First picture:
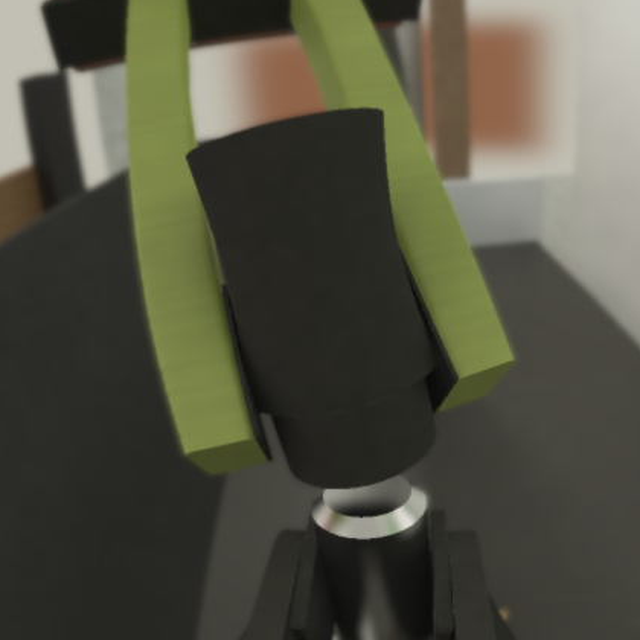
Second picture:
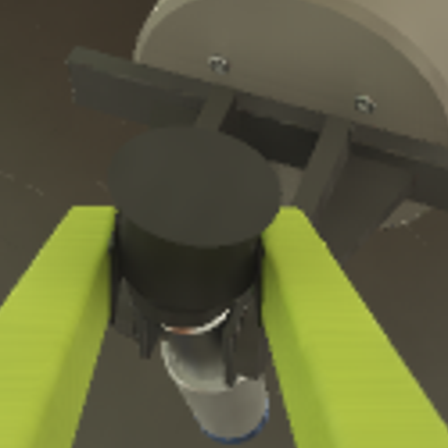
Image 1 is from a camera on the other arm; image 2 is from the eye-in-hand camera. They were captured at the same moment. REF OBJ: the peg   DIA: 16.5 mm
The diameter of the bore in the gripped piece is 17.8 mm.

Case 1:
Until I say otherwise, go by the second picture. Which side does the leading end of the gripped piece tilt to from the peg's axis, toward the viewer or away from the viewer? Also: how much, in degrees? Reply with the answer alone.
4° away
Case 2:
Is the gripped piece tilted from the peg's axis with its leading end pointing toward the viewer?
No
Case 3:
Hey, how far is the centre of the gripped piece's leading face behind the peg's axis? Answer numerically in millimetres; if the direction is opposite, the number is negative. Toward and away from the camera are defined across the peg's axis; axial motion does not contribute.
0.2
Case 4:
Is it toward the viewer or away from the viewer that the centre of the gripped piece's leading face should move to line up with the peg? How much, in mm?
0.2 mm toward
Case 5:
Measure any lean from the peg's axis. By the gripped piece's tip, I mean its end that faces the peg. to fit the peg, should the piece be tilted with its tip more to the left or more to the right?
right
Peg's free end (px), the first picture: (367, 492)
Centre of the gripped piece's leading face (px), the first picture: (362, 446)
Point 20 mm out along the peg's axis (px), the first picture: (352, 360)
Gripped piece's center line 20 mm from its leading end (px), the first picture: (322, 305)
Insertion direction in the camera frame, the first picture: [0.06, 1.00, 0.08]
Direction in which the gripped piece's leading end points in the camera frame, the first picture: [0.21, 0.97, 0.12]
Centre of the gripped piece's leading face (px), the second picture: (183, 274)
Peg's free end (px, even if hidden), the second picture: (188, 288)
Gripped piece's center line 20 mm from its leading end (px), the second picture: (188, 236)
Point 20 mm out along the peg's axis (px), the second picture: (174, 252)
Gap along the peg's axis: 7.7 mm
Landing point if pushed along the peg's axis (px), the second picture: (188, 287)
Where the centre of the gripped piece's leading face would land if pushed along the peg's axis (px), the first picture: (367, 492)
